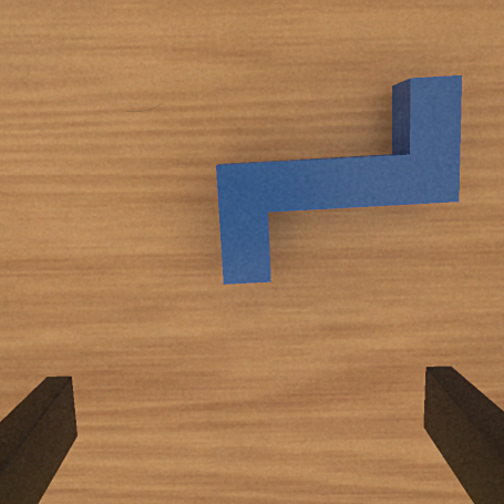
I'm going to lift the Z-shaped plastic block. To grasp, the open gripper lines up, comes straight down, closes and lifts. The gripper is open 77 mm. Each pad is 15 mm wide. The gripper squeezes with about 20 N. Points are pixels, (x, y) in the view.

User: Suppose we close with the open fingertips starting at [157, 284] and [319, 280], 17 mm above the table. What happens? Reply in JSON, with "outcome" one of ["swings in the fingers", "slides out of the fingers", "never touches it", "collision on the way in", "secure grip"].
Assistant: {"outcome": "secure grip"}
